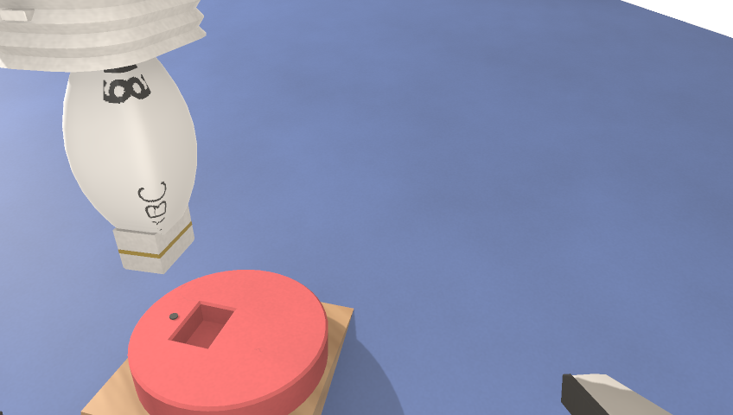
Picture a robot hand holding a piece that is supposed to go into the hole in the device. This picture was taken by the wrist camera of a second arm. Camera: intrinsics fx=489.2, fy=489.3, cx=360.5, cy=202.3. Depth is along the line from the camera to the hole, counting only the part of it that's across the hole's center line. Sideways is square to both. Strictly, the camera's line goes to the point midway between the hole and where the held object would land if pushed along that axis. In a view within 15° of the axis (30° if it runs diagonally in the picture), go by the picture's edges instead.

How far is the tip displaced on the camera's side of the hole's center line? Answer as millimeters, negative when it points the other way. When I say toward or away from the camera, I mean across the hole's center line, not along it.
6
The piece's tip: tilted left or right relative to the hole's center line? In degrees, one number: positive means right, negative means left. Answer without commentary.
2
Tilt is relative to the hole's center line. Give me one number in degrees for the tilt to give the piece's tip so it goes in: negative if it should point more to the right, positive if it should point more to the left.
+2°
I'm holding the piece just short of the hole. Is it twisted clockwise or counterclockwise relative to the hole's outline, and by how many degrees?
Counterclockwise, 3 degrees.
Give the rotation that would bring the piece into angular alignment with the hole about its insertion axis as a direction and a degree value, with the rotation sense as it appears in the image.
clockwise 3 deg
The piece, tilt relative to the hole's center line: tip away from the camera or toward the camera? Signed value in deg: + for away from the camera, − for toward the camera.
-1
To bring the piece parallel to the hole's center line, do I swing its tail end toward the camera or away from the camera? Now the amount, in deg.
1° toward
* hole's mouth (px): [203, 323]
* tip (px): [161, 254]
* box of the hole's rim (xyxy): [171, 302, 234, 346]
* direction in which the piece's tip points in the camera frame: [-0.01, 0.87, 0.49]
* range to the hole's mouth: 12.6 cm
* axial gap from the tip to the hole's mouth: 26 mm
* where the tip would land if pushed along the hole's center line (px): [179, 347]
